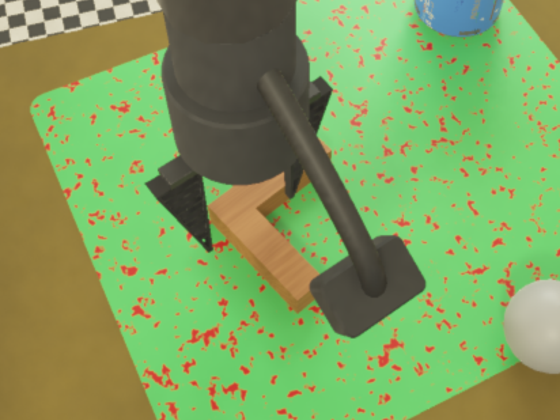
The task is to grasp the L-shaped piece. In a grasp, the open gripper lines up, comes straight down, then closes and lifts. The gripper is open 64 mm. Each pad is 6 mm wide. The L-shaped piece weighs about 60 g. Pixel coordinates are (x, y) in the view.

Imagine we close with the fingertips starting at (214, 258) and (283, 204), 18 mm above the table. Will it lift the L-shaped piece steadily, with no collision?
Yes
